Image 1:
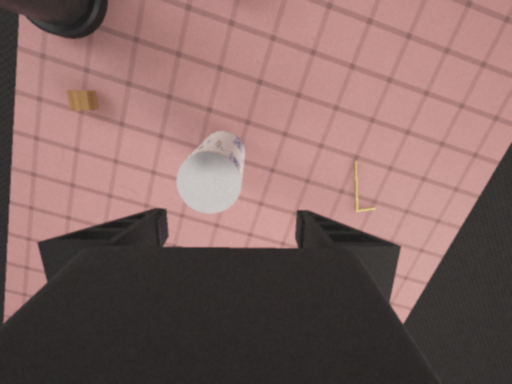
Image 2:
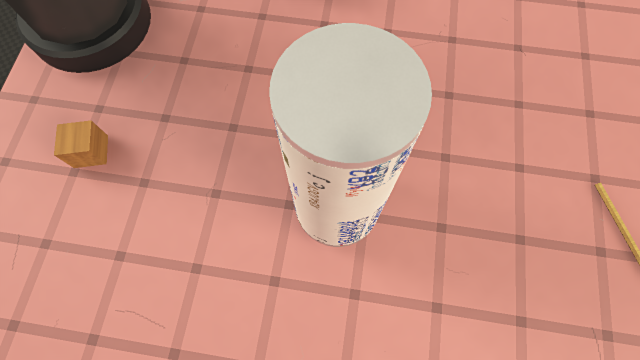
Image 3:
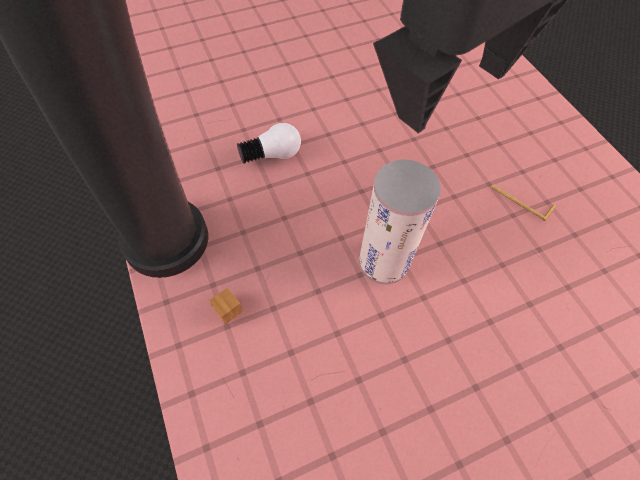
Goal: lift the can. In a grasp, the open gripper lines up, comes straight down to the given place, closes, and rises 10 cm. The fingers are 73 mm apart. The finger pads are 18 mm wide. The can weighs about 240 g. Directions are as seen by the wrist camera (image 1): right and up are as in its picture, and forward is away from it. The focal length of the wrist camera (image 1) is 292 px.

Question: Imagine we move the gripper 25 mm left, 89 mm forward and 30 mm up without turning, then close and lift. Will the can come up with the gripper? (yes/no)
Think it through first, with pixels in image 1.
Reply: Open fingertips: [170, 177] and [253, 178]
Their height above the table: 117 mm
Way in: clear.
The fingers overlap it by 17 mm from their tips.
Width at the pads: 52 mm
Once gripped, the pads press on it head-on.
Weight: about 240 g
Center of mass: [217, 164], 1 mm horizontally from the middle of where it's gripped
The pads can hold that.
Answer: yes
